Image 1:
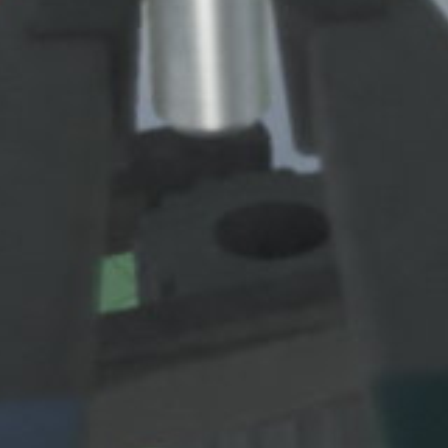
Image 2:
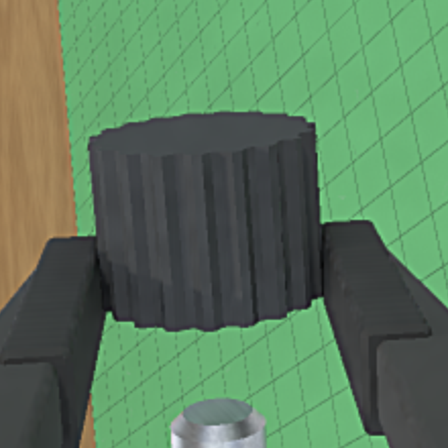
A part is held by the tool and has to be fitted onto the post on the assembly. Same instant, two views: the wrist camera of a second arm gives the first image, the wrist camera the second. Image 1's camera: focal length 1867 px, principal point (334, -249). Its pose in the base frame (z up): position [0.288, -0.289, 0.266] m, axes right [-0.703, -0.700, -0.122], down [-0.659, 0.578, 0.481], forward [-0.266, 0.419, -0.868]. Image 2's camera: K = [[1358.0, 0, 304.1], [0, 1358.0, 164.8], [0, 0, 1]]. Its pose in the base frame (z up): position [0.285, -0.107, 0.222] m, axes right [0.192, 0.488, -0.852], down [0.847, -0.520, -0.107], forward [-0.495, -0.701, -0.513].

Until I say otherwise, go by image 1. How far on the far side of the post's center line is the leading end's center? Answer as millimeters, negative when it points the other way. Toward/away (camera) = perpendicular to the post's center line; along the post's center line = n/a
1.2
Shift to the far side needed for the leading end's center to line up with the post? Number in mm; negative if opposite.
-1.2
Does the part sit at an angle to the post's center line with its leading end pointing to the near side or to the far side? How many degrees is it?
1.1° to the far side
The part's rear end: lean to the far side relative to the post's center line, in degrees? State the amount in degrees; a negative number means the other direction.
-1.1
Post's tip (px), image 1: (214, 116)
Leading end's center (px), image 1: (272, 229)
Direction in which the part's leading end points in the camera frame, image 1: [-0.04, -0.97, -0.23]
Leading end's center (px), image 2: (214, 294)
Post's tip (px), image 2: (217, 411)
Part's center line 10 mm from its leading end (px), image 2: (206, 191)
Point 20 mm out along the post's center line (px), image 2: (205, 202)
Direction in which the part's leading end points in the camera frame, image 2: [0.06, 0.98, 0.21]
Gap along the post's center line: 10.0 mm
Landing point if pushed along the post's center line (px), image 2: (219, 395)
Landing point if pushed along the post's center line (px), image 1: (266, 106)
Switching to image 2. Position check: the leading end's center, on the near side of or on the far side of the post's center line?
Far side
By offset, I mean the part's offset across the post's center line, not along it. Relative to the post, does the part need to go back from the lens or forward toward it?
Forward toward the lens, 4.0 mm.
